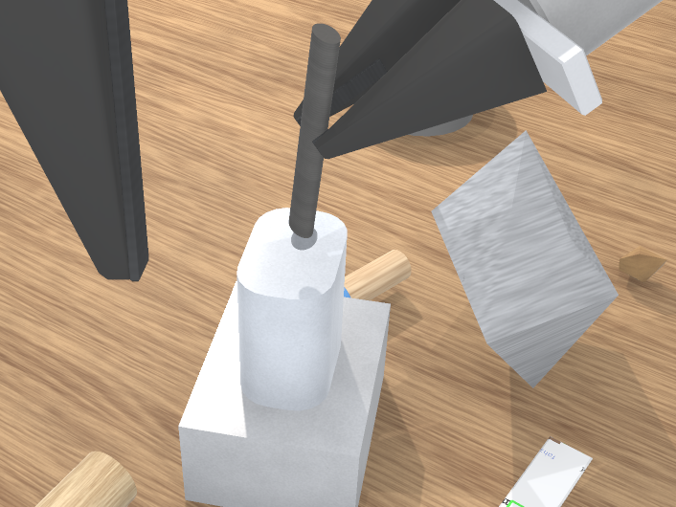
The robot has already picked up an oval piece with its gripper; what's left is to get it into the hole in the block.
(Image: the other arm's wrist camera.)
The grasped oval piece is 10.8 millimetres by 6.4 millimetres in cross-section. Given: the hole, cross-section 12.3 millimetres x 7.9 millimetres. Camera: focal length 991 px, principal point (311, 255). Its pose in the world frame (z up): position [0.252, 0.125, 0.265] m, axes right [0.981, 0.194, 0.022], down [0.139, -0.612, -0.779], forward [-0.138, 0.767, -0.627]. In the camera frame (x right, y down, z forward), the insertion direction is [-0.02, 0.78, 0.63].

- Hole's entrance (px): (304, 237)
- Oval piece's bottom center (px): (300, 226)
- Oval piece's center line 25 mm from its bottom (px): (310, 155)
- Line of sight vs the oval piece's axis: 52°
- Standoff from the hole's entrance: 11.7 mm
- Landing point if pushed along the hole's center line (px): (300, 258)

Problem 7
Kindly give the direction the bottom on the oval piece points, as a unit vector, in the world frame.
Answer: [-0.09, 0.00, -1.00]

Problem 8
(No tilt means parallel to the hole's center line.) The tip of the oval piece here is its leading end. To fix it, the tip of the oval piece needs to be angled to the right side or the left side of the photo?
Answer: It needs to be angled to the right side.

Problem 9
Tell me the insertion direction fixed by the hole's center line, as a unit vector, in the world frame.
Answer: [0.00, 0.00, -1.00]

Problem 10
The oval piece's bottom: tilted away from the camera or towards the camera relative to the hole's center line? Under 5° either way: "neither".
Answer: neither

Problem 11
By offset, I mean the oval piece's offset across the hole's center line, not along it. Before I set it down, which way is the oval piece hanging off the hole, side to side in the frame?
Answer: Left

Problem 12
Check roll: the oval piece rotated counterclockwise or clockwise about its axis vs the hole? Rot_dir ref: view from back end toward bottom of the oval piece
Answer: Counterclockwise

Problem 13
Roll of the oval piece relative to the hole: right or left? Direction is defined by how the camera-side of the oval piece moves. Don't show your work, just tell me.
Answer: Right

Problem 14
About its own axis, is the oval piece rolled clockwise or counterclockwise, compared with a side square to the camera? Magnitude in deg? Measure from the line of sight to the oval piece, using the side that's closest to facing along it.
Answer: 26° counterclockwise

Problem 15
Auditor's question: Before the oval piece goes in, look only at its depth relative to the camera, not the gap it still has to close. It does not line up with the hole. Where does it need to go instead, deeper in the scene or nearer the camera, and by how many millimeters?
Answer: Deeper in the scene, 9.9 mm

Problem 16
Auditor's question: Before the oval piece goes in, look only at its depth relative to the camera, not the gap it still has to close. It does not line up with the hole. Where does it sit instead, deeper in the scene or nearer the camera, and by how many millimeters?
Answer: Nearer the camera, 9.9 mm

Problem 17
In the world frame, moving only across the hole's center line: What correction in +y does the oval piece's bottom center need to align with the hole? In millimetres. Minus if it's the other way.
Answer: 10.0

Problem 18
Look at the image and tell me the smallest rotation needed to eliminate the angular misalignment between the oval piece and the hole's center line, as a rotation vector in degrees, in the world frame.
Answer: [0, -5, 0]
